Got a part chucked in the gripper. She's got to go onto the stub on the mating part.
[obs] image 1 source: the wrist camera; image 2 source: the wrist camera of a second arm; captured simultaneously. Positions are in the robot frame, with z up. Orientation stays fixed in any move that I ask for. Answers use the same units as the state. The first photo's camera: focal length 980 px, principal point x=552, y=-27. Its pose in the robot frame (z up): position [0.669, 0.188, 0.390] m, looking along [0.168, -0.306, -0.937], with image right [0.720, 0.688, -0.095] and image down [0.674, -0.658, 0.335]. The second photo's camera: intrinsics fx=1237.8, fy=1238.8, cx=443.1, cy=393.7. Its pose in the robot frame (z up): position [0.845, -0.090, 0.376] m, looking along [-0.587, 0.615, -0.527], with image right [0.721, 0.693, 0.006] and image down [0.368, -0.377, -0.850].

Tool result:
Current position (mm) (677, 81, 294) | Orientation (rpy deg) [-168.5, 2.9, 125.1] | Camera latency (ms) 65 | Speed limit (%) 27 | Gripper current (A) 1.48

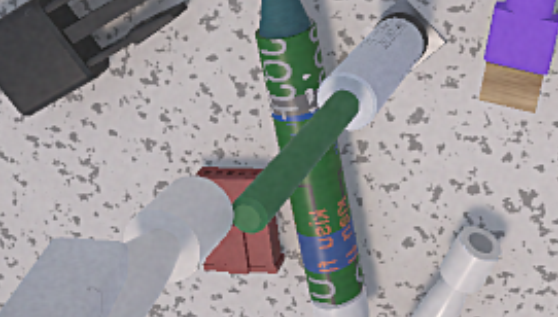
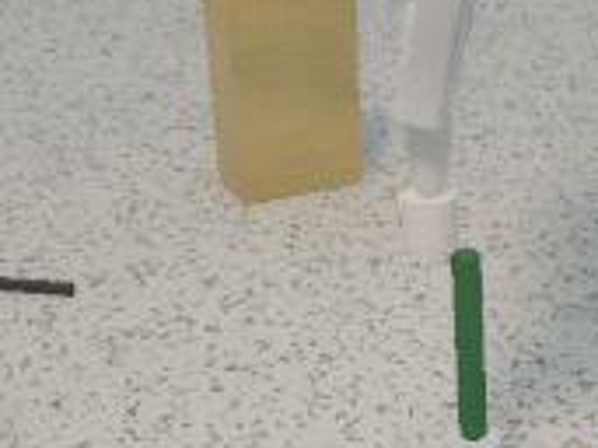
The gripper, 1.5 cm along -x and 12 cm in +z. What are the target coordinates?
(662, 81, 414)
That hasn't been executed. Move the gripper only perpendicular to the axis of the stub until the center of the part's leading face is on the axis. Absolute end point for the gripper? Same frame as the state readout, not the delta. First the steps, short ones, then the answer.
Now at (677, 81, 294)
Move by (6, 4, 0)
x: 677 + 6 = 683
y: 81 + 4 = 85
z: 294 + 0 = 294
Final answer: (683, 85, 294)
